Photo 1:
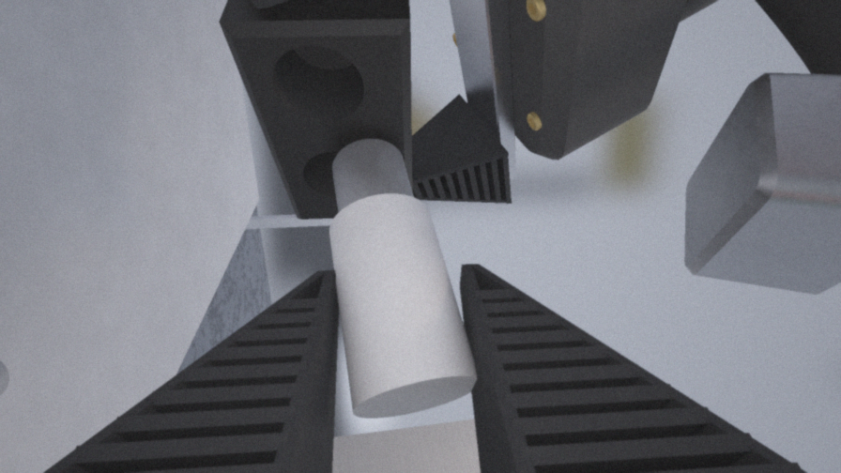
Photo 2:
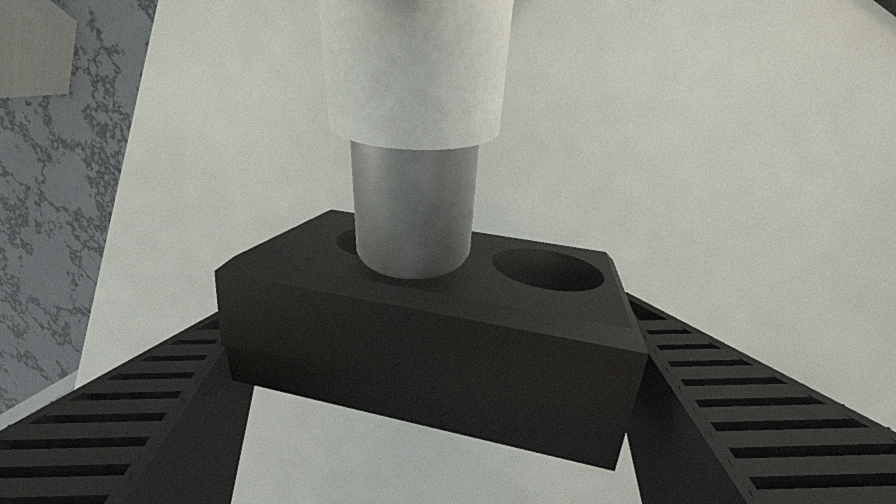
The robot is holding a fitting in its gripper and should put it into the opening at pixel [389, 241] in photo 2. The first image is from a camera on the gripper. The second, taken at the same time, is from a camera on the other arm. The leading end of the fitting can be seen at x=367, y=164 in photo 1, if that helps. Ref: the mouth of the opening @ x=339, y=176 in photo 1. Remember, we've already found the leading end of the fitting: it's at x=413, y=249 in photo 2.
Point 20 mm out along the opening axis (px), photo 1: x=334, y=240
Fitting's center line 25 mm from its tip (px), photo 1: x=385, y=248
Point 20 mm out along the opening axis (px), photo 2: x=395, y=125
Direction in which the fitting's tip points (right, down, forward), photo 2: [-0.05, 0.87, 0.50]
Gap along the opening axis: 2.2 mm
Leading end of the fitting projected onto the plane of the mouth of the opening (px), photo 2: x=412, y=263
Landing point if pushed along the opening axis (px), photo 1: x=367, y=157
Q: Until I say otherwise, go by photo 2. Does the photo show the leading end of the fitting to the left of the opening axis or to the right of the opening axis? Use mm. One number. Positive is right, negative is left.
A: 4.1
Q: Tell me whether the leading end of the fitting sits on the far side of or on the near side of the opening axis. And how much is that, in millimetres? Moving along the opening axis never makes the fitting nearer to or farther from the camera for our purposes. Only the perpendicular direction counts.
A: 9.7 mm to the near side
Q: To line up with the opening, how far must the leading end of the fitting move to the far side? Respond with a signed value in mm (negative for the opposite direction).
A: 9.7
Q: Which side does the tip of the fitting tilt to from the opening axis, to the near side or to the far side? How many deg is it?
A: 10° to the far side
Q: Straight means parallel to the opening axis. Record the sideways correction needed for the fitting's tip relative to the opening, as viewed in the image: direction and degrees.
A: Left, 3°
